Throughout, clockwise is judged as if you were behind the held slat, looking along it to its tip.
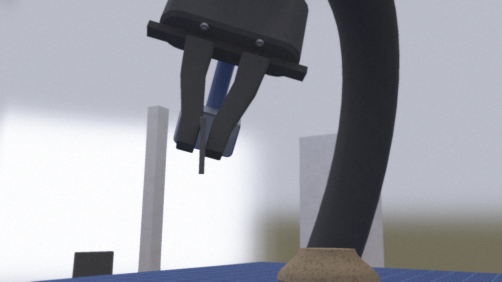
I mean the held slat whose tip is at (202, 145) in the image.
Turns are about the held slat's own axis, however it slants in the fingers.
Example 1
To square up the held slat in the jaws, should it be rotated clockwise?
No
